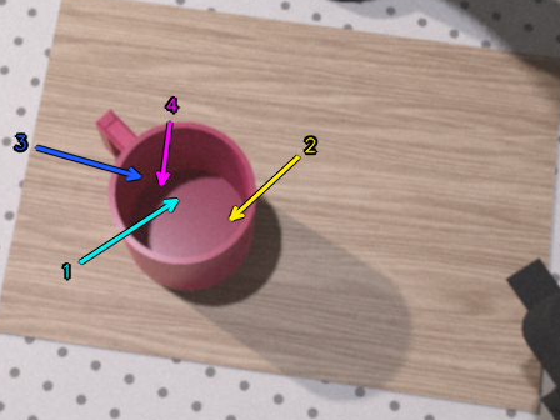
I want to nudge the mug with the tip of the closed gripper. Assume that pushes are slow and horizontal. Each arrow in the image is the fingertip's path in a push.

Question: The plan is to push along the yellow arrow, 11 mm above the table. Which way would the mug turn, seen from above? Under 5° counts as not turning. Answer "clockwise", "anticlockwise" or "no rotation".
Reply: clockwise
